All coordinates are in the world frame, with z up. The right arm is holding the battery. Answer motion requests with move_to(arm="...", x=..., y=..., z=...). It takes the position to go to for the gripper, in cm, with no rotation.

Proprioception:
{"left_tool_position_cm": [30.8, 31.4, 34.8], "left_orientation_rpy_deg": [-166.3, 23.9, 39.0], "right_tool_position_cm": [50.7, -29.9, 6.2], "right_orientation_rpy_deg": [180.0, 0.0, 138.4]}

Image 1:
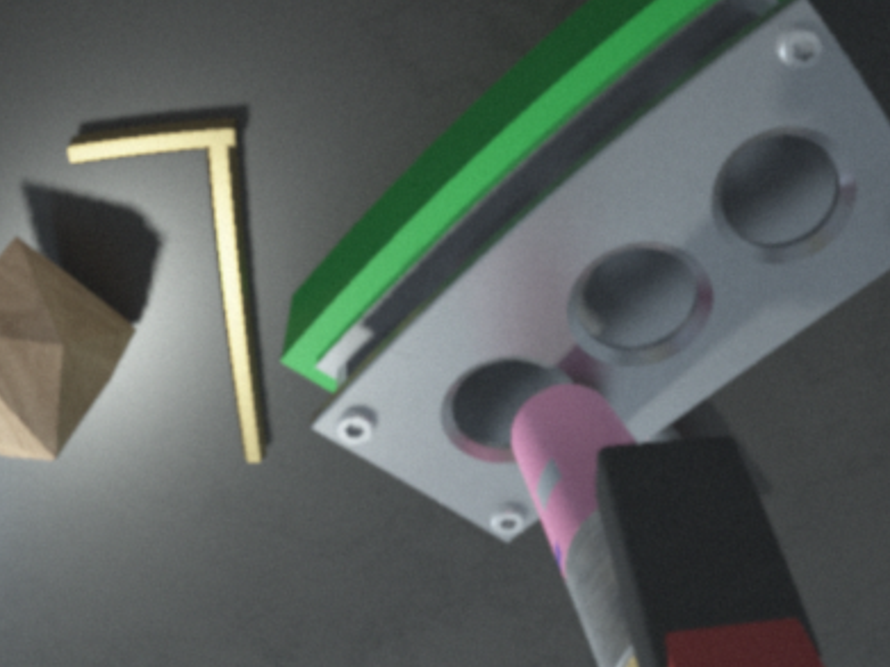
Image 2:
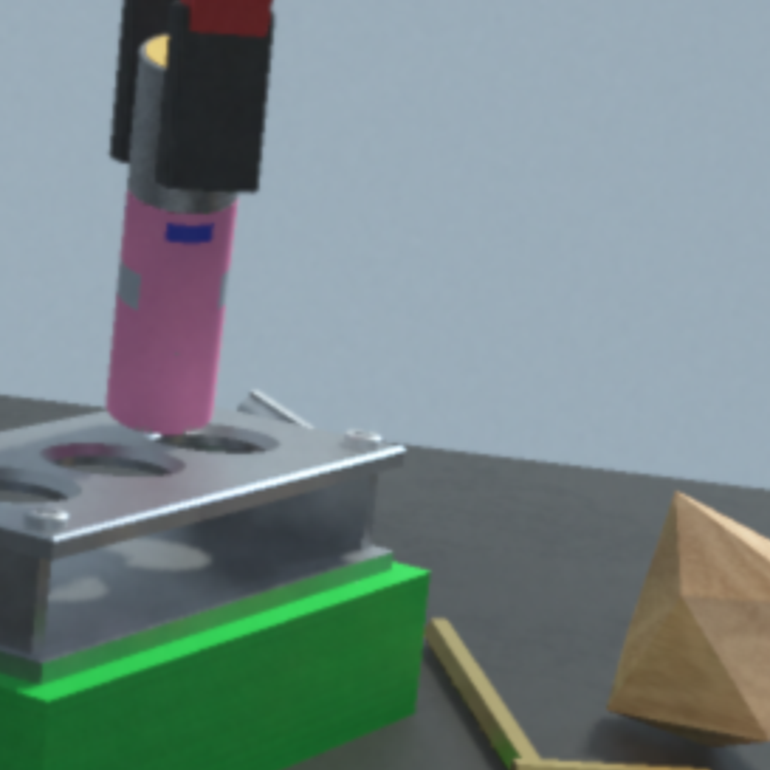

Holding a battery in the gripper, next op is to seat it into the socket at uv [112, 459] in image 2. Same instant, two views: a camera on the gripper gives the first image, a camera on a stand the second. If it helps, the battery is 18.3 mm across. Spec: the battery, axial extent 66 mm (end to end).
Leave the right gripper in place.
move_to(arm="right", x=50.7, y=-29.9, z=6.2)
